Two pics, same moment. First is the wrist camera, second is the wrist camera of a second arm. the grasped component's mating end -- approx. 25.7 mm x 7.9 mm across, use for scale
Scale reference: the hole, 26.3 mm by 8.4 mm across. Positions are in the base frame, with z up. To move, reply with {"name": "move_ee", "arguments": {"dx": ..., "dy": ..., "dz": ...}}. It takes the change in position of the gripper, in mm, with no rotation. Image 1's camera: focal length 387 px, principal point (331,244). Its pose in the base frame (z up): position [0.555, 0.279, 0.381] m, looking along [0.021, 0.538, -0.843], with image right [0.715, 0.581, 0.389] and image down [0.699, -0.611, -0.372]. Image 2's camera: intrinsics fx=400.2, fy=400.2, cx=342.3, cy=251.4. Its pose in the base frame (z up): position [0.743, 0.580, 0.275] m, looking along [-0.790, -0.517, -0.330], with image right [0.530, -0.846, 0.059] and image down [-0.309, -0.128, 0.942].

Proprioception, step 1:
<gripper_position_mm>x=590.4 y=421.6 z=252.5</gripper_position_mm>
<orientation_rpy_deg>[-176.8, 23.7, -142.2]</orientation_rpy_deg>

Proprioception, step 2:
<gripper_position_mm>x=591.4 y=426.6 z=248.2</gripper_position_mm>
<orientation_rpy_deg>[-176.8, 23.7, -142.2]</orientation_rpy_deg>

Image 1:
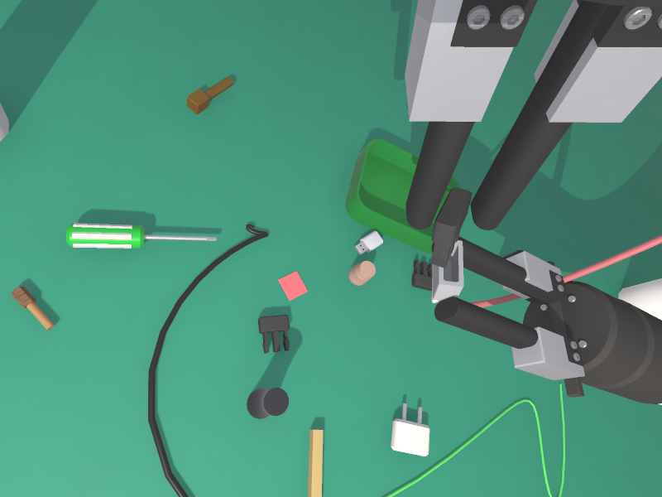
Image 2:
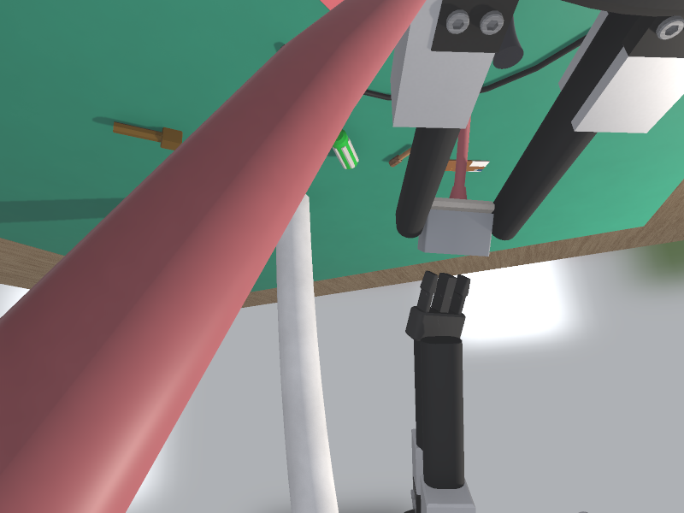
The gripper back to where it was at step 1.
{"name": "move_ee", "arguments": {"dx": -1.0, "dy": -5.0, "dz": 4.3}}
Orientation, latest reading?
[-176.8, 23.7, -142.2]
